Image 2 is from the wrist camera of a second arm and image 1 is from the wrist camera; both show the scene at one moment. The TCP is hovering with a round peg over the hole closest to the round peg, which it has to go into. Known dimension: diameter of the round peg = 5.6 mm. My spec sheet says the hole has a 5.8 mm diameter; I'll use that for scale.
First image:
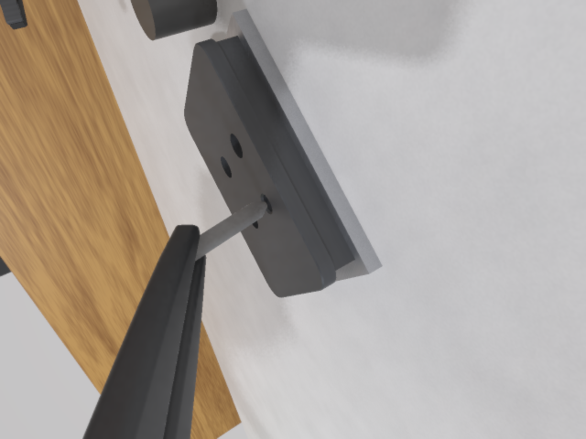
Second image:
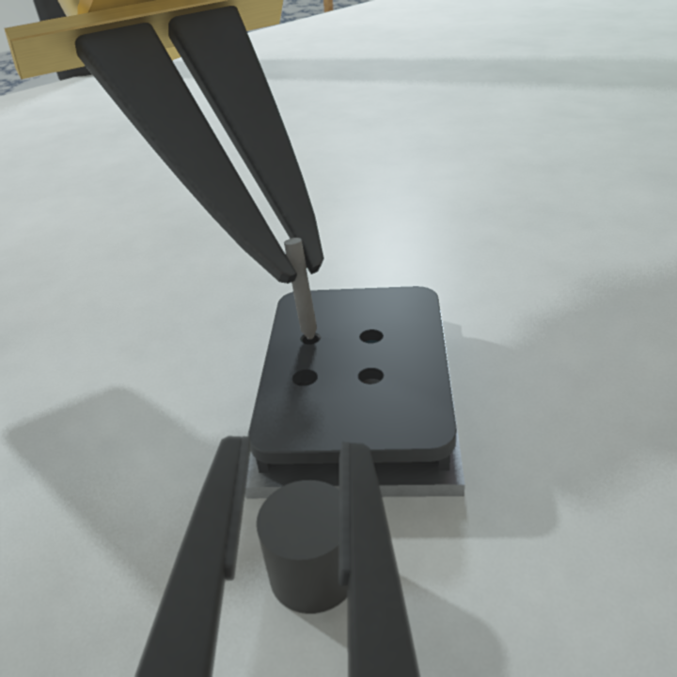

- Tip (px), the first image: (265, 204)
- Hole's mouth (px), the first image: (266, 204)
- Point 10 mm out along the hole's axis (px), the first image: (237, 217)
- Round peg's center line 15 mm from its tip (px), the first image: (226, 229)
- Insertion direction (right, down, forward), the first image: [0.83, -0.41, 0.37]
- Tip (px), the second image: (310, 337)
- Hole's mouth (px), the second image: (310, 338)
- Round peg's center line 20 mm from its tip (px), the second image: (300, 283)
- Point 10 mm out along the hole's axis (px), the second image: (307, 313)
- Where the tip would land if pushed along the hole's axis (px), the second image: (310, 338)
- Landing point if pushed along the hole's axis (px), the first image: (266, 203)

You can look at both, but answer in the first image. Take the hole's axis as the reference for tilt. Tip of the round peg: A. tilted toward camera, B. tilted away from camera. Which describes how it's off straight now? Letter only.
B

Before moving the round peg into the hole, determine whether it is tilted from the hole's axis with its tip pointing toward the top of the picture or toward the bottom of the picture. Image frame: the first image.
Up

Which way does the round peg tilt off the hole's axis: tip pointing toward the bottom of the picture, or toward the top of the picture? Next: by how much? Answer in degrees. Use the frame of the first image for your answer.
7° up

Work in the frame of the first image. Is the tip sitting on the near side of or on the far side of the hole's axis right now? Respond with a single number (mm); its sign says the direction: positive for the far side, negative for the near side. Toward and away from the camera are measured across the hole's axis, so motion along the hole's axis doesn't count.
0.1
